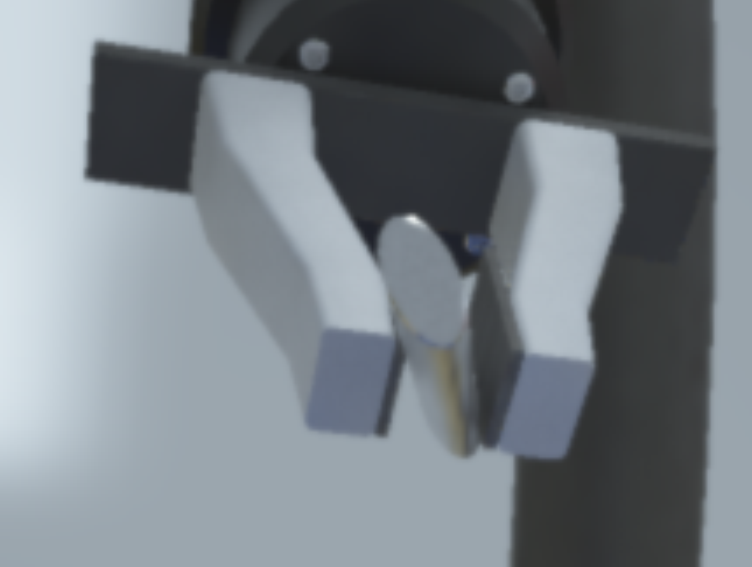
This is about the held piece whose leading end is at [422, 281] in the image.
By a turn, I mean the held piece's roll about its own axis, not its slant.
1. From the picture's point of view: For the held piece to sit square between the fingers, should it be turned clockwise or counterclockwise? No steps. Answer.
clockwise
